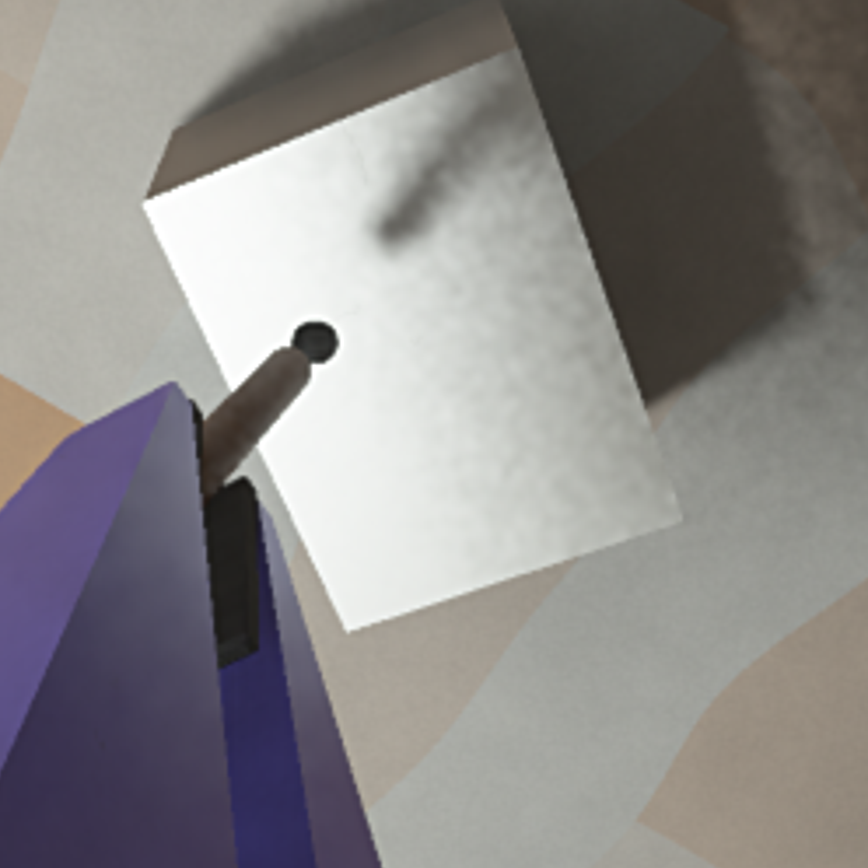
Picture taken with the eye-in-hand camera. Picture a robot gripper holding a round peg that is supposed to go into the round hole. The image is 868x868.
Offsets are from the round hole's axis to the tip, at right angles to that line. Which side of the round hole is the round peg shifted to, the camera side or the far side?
The camera side, 3.8 mm.
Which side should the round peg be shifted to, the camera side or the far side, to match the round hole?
The far side, 3.8 mm.
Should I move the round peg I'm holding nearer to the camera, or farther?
I should move it farther.
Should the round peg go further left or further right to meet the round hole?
right
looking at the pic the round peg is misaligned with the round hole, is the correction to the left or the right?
to the right
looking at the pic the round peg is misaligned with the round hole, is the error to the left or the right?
to the left
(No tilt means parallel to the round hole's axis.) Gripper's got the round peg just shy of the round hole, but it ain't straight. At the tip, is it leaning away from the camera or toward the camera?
Away
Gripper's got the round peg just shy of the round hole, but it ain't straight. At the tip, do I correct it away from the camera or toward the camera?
Toward
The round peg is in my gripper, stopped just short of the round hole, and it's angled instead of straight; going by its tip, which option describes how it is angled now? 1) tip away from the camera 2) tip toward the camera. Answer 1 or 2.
1
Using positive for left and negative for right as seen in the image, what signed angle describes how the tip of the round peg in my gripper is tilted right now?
-14°
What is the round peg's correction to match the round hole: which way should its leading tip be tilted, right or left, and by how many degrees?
Left, 14 degrees
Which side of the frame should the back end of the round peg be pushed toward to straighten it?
Right
